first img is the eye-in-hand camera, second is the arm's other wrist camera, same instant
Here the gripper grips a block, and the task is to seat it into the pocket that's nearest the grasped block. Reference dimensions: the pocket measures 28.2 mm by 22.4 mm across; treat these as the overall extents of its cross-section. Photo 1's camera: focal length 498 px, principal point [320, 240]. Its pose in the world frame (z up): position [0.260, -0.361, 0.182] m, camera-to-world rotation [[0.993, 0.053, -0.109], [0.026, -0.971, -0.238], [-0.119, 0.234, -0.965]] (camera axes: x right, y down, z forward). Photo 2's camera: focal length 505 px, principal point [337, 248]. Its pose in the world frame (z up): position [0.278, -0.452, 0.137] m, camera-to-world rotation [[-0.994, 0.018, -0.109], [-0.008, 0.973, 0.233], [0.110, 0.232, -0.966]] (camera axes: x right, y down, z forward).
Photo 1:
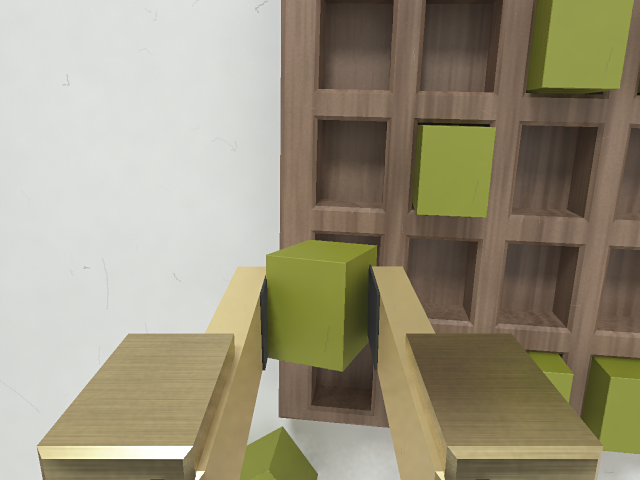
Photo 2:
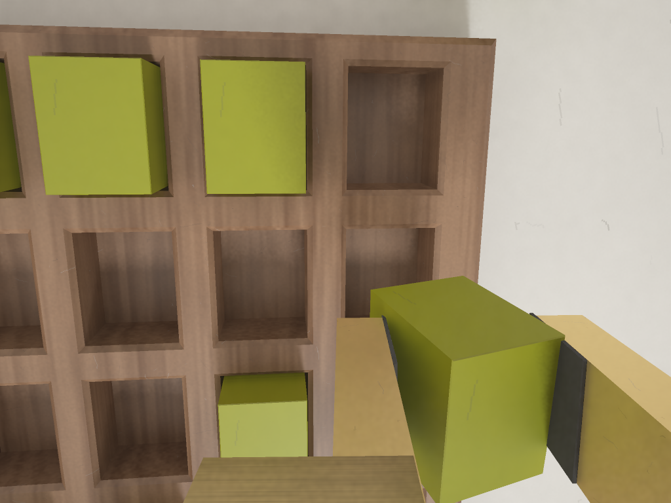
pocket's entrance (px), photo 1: [345, 275]
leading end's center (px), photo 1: [341, 287]
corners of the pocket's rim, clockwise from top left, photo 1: [314, 234], [380, 237], [376, 316], [312, 311]
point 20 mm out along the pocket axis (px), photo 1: [341, 295]
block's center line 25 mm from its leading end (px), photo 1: [307, 309]
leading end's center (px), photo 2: [414, 342]
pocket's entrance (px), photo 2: [390, 284]
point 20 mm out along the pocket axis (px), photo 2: [410, 312]
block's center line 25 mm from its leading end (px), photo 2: [492, 413]
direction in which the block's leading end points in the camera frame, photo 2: [-0.36, -0.29, 0.88]
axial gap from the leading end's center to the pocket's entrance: 25 mm
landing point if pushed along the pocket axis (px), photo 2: [388, 301]
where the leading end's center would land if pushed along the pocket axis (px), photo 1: [346, 263]

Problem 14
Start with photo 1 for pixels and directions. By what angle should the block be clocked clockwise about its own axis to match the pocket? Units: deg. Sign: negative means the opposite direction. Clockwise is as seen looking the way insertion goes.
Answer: 1

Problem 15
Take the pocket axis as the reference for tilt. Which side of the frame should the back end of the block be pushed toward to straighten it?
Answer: Right

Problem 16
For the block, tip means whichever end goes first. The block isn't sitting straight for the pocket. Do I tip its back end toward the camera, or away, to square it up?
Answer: Away

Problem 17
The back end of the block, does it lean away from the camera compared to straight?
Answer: No

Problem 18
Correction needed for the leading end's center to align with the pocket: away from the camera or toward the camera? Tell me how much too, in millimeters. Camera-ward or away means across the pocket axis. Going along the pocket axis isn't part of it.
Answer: away, 4 mm

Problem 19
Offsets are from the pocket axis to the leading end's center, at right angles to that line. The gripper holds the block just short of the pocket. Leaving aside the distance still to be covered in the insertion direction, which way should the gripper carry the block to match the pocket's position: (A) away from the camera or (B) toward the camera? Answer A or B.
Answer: A

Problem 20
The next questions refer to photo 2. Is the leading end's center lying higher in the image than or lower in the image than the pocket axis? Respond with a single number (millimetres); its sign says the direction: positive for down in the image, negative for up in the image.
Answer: 4

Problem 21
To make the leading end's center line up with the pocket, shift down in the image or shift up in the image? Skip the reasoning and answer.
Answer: up

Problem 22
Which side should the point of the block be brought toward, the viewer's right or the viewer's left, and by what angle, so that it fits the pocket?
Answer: The viewer's right, 15°
